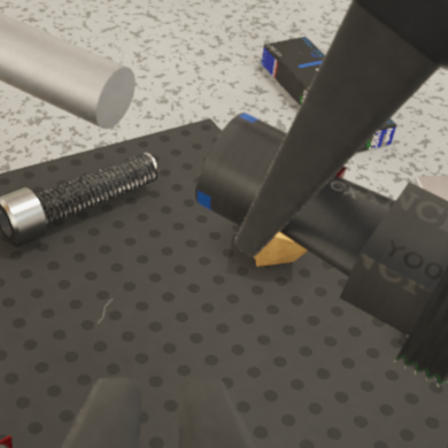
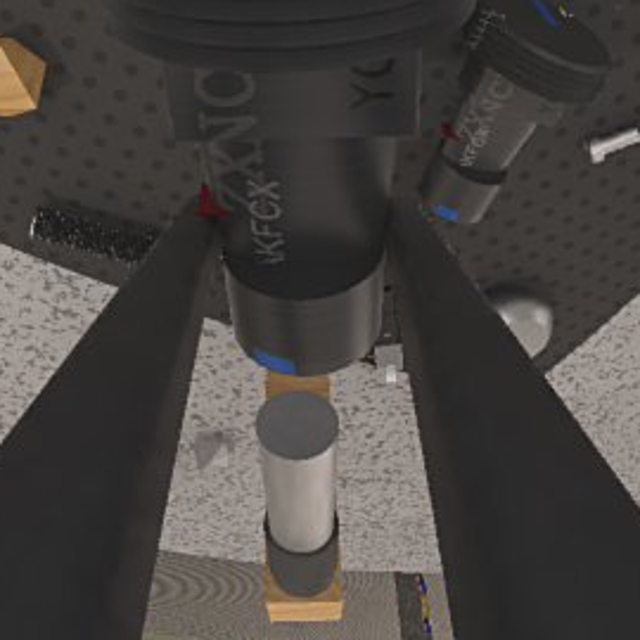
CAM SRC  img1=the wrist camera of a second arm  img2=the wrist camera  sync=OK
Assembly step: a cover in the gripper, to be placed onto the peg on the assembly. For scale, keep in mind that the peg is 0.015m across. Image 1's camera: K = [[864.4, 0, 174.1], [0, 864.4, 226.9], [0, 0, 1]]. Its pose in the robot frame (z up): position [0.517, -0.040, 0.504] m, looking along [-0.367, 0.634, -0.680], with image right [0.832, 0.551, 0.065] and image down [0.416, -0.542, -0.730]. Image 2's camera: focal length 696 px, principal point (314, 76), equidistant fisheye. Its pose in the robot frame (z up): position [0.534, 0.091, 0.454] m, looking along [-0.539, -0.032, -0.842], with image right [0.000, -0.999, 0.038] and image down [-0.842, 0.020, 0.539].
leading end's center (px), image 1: (221, 158)
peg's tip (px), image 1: (116, 98)
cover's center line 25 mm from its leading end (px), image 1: (325, 212)
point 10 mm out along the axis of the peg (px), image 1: (152, 114)
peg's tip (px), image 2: (297, 424)
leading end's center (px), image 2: (307, 320)
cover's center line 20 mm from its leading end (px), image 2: (301, 216)
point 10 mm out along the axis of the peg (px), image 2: (296, 395)
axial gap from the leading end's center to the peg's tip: 29.3 mm
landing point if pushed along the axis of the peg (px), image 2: (308, 416)
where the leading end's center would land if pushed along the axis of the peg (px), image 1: (110, 107)

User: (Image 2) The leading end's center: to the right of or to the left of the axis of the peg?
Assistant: right

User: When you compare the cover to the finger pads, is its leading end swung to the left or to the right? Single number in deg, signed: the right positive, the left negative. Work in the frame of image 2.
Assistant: 3

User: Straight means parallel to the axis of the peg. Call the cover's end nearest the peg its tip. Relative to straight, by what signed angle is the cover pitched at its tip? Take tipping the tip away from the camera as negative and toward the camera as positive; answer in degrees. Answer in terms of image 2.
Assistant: +5°

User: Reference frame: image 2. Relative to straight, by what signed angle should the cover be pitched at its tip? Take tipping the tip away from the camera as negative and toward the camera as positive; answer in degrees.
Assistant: -5°

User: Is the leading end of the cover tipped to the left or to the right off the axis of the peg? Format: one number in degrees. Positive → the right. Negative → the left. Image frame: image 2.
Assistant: 2

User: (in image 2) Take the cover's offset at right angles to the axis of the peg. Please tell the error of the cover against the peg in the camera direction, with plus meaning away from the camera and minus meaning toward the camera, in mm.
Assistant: +1.5 mm

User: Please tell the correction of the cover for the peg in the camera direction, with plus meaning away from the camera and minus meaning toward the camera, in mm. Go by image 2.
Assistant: -1.5 mm
